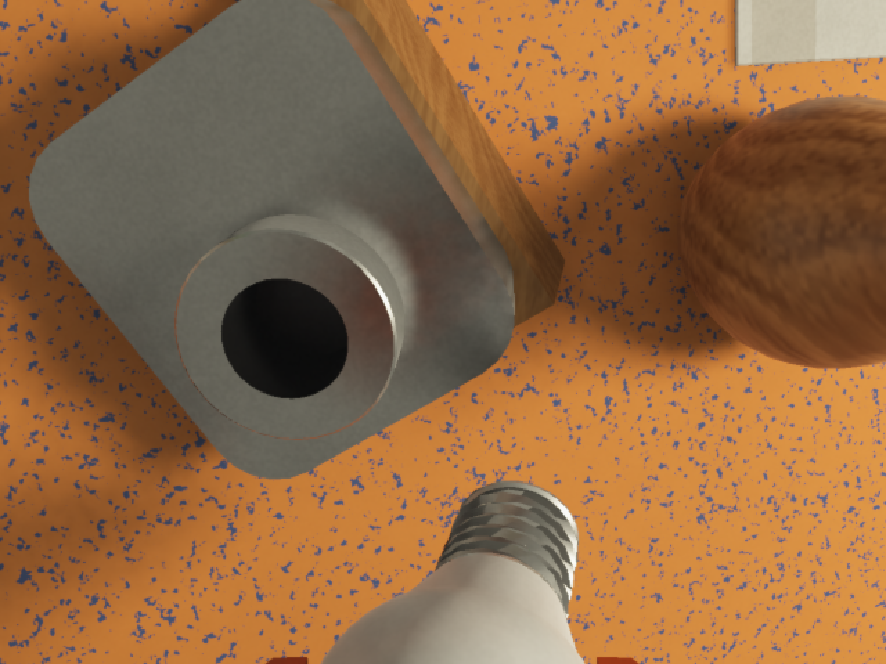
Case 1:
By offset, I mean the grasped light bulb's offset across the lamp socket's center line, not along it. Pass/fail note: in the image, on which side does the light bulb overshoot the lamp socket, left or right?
Right
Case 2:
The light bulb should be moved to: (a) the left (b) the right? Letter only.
a
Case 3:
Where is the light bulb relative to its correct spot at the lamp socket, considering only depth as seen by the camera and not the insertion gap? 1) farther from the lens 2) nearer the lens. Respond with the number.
1
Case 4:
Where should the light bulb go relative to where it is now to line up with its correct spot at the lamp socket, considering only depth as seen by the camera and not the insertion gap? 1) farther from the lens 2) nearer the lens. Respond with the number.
2
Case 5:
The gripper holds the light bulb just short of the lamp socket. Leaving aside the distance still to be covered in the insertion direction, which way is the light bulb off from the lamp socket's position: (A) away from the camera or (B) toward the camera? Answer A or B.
A
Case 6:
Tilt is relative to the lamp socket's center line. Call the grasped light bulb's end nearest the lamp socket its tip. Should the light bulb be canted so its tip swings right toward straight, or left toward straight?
Left
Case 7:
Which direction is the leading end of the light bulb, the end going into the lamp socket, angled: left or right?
right
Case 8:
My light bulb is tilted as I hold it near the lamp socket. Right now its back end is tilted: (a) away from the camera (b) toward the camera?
a
